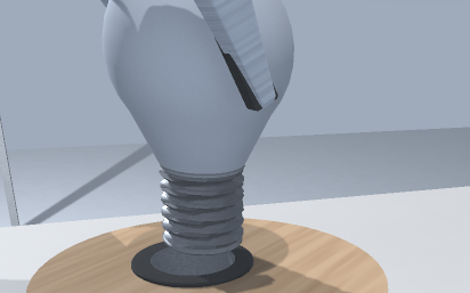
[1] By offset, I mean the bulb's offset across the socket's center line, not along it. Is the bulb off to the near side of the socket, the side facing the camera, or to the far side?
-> far
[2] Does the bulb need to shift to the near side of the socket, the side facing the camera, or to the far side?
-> near
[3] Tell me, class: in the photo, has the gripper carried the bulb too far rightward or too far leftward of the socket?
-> It has carried it too far rightward.
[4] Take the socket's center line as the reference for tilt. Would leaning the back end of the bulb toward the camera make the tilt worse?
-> Yes
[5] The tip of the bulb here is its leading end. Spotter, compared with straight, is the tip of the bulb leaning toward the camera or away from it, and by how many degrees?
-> Away from the camera, 3.0°
